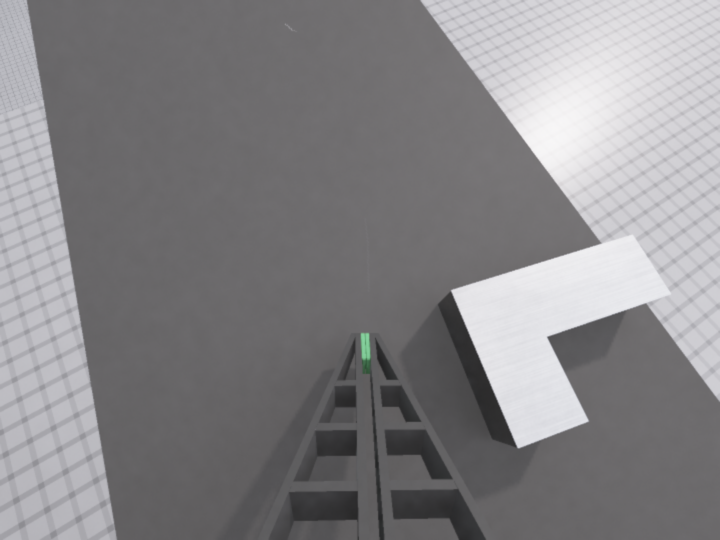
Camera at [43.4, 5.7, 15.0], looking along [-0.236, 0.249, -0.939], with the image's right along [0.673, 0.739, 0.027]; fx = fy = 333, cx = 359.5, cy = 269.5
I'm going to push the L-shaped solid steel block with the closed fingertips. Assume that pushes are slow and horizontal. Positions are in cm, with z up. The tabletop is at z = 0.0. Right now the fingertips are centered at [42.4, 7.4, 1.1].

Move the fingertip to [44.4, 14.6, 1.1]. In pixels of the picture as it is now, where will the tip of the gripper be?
[512, 267]

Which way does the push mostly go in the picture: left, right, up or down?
right

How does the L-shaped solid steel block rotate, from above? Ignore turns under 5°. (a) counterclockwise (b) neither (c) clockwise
c

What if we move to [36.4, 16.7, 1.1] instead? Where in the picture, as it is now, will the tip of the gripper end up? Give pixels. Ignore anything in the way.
[417, 135]

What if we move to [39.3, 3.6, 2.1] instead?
[235, 345]

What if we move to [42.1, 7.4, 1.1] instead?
[360, 336]
